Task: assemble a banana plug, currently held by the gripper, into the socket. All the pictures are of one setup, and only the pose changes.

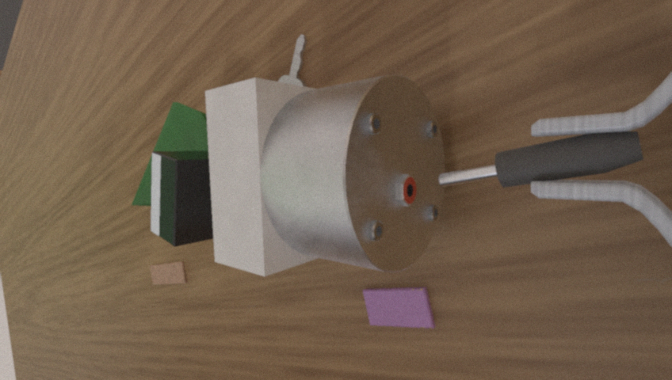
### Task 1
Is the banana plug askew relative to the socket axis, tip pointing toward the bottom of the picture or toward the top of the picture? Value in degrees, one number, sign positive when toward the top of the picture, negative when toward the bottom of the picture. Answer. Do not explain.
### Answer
-10

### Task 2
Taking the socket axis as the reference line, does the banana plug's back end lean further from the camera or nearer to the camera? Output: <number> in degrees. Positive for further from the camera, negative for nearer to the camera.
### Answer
-2

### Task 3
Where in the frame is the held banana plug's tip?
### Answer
(440, 180)

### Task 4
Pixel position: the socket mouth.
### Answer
(409, 190)

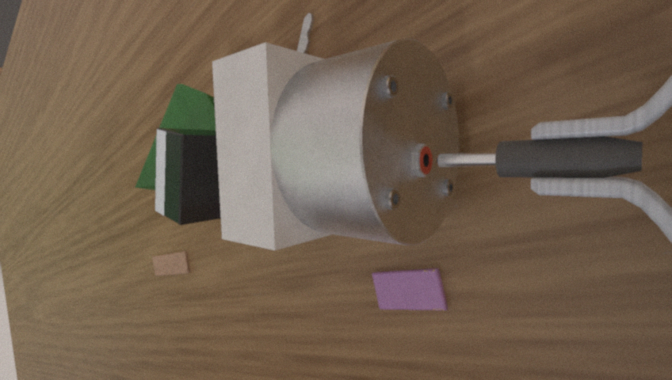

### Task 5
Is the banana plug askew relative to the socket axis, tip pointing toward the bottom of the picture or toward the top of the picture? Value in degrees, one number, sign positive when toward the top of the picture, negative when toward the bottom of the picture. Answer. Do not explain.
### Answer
0

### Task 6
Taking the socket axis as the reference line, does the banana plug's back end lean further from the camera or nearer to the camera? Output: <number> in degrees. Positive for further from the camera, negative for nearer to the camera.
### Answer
0

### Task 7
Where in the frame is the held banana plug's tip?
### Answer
(438, 160)

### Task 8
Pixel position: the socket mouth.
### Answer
(426, 160)
